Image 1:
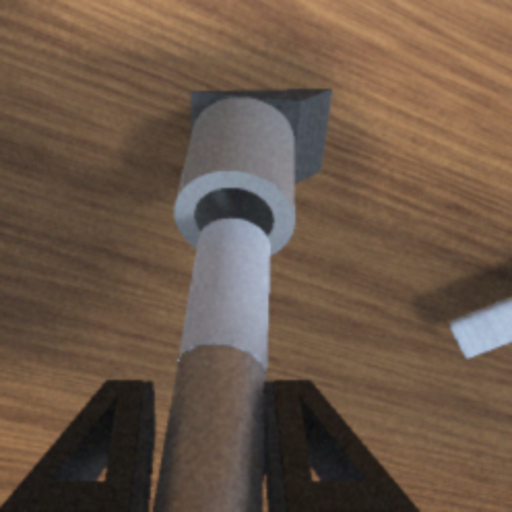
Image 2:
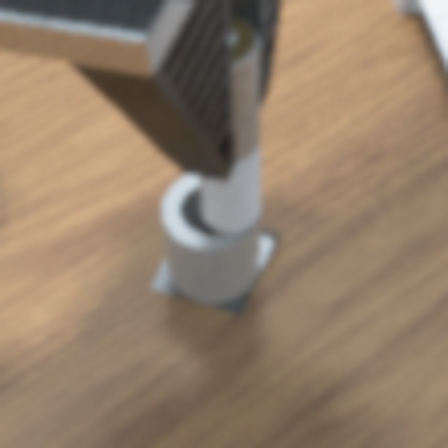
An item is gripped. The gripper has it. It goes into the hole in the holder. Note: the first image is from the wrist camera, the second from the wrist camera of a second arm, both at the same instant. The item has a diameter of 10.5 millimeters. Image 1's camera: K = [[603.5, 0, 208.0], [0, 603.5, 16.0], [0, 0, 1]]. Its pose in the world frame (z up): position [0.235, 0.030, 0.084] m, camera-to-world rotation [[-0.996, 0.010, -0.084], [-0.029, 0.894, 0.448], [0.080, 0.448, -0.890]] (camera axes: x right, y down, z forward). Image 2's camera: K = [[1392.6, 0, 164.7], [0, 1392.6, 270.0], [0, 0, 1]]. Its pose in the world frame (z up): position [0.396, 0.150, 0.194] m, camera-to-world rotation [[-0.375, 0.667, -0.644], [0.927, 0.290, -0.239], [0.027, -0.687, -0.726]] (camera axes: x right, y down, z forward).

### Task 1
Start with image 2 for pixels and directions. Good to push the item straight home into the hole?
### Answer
Not yet. Shift the item 3.5 mm left and 1.1 mm away from the camera. Then guide it straight in.
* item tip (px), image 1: (234, 243)
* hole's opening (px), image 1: (233, 218)
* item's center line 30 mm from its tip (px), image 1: (211, 470)
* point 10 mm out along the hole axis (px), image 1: (227, 275)
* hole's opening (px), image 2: (211, 209)
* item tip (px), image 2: (231, 209)
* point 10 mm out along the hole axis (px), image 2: (210, 175)
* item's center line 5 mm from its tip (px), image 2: (230, 192)
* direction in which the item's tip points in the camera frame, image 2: [0.06, 0.55, 0.83]
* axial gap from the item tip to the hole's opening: 1.3 mm
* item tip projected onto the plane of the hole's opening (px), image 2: (231, 213)
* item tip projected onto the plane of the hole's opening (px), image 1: (234, 237)
